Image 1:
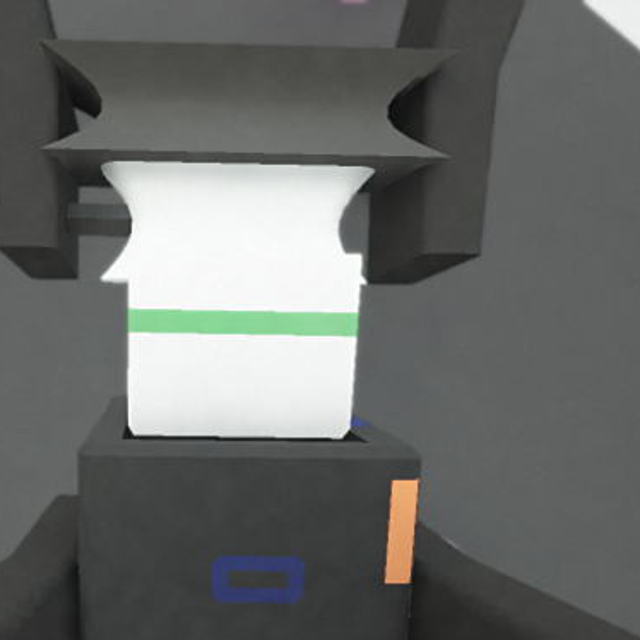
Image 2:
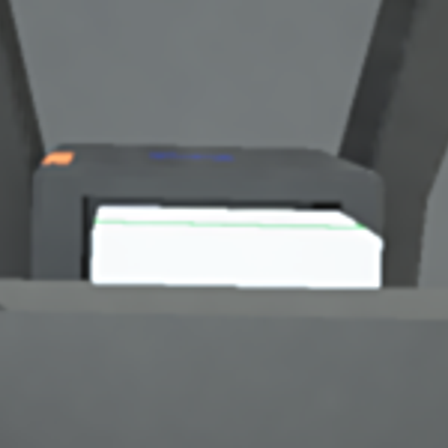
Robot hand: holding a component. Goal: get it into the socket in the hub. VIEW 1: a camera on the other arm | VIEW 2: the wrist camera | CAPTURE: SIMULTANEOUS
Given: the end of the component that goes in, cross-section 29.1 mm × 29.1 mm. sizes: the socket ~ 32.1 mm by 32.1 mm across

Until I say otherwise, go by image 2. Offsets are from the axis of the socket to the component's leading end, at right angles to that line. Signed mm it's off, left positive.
-1 mm
